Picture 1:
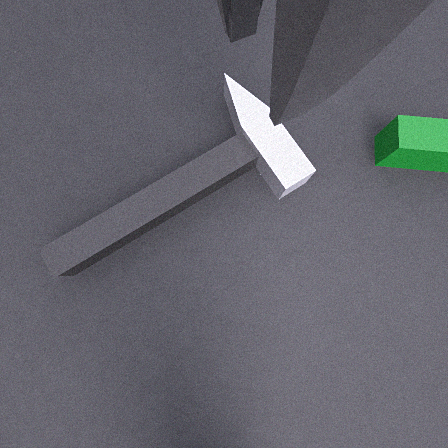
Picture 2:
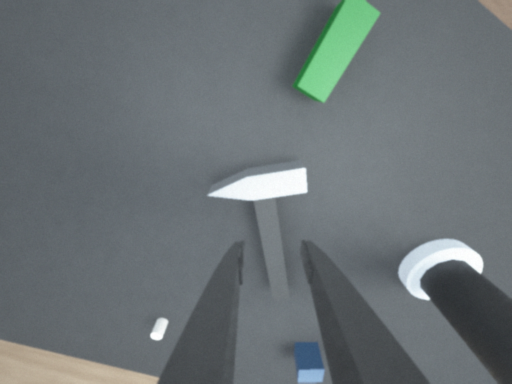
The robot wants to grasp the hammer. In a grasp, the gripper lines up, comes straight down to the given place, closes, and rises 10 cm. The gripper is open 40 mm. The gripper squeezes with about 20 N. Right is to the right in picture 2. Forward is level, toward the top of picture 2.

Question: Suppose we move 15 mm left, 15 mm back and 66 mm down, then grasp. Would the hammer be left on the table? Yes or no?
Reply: Yes

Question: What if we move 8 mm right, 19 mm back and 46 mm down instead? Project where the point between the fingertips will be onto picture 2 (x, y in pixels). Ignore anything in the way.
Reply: (276, 229)

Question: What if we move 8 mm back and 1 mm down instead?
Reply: (272, 254)

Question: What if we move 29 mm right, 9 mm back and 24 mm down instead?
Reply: (305, 236)

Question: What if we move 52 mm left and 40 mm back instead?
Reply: (205, 286)
